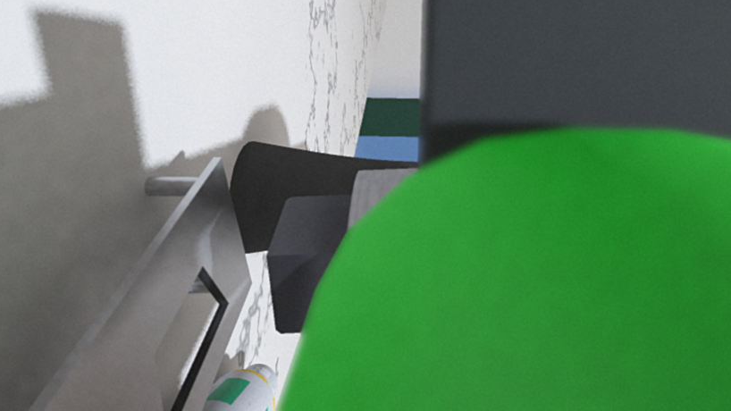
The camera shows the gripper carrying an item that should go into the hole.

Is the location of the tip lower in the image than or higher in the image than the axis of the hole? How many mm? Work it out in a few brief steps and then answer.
Tip at [283, 253], hole at [192, 335]
Gap along the axis ≈ 19.0 mm
Pushed straight in, it lands at [203, 252]
Its miss has a component of 84.5 px up in the image
Scale that way ≈ 4.63 px/mm
Offset = 84.5 / 4.63 = 18.3 mm
Final answer: Higher, 18.3 mm

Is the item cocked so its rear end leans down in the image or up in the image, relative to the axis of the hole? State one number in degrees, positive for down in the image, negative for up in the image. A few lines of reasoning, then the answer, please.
Tip at [283, 253]
10 mm back along its center line: [325, 251]
If it were straight, that would be at [325, 253]
The difference has a component of 2.3 px up in the image
At about 4.33 px/mm, that's 2.3 / 4.33 = 0.5 mm
Its rear end leans asin(0.5 / 10) = 3° that way, so its tip points down in the image
Final answer: -3
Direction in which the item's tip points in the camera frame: [-1.00, 0.04, -0.02]
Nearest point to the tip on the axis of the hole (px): [276, 336]
